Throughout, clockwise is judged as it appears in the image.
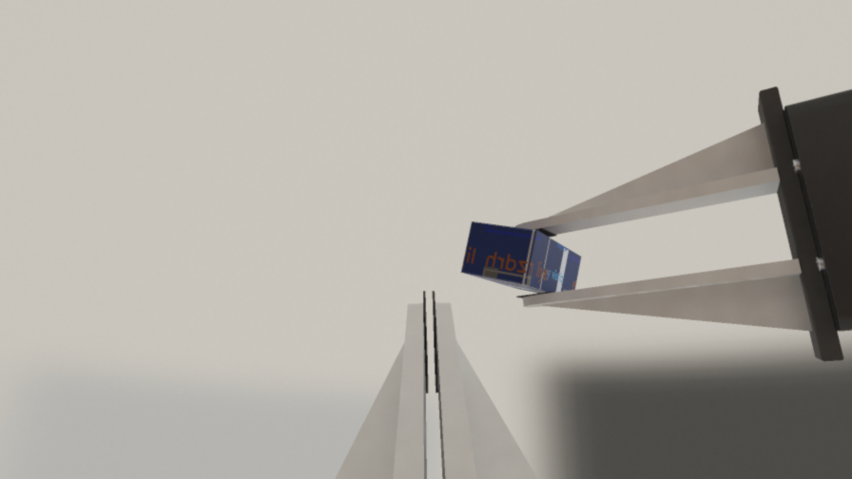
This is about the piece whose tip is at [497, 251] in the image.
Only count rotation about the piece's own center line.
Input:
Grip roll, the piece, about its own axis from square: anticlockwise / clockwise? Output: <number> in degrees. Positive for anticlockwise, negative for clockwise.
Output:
-19

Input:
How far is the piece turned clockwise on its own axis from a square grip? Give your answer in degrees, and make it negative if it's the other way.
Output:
+19
